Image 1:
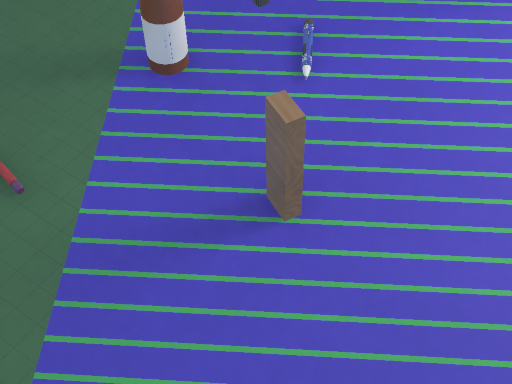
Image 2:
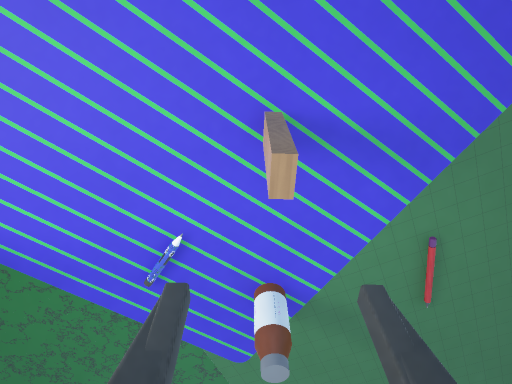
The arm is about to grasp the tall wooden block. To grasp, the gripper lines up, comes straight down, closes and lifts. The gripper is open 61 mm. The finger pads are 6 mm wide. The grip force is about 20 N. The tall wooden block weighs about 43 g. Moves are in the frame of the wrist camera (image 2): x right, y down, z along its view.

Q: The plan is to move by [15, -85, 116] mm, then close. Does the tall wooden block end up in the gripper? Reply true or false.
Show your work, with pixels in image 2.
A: Open fingertips: [243, 125] and [326, 127]
Their height above the table: 89 mm
Way in: clear.
Between the pads: nothing. They close 6 mm to the side of it.
Answer: false

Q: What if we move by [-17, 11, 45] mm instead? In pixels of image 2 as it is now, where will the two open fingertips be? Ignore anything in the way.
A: [174, 285] and [295, 286]

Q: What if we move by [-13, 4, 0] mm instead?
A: [153, 304] and [322, 305]

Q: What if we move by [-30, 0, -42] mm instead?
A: [16, 352] and [287, 353]

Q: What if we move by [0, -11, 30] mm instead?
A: [204, 246] and [337, 248]

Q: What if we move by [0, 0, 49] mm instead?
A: [210, 261] and [327, 262]

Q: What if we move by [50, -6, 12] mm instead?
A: [322, 267] and [473, 269]

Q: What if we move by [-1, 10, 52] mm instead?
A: [209, 278] and [324, 280]
